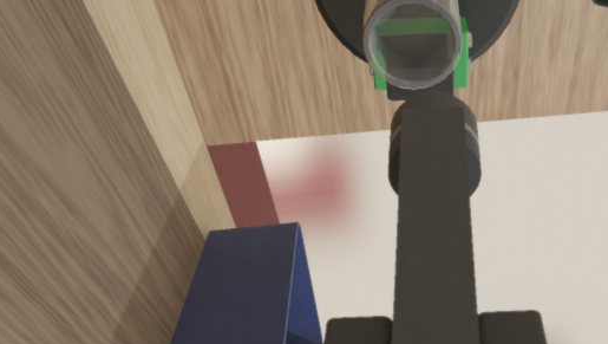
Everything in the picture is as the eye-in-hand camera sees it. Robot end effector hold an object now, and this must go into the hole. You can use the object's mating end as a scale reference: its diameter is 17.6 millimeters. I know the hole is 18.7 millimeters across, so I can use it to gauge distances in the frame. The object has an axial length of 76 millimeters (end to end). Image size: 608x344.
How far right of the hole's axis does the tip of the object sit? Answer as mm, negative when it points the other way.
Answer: 4.1

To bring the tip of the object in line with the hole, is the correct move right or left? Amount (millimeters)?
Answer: Left, 4.1 mm

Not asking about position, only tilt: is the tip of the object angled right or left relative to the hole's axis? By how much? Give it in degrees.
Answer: Right, 1°

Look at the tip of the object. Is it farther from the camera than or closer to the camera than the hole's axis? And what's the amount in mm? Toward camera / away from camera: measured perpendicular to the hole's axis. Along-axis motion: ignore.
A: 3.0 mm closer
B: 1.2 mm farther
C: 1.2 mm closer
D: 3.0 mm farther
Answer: D
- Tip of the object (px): x=434, y=128
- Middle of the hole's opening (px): x=412, y=45
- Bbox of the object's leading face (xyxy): [392, 91, 475, 160]
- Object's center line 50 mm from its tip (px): x=436, y=325
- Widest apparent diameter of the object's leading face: 82 px
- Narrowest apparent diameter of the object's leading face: 69 px
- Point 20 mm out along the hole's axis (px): x=413, y=94
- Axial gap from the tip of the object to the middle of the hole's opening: 27.6 mm
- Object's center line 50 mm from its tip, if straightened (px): x=443, y=325
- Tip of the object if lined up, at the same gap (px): x=413, y=115
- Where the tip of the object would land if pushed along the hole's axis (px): x=430, y=57
